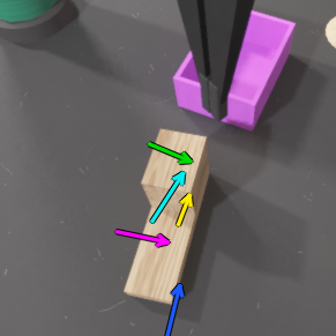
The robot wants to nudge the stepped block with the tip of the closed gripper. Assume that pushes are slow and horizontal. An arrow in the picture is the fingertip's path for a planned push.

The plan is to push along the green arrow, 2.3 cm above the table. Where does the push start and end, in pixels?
From [149, 144] to [190, 161]

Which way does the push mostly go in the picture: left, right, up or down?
right

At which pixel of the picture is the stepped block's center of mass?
[174, 198]

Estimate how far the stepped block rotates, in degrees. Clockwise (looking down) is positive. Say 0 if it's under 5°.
26
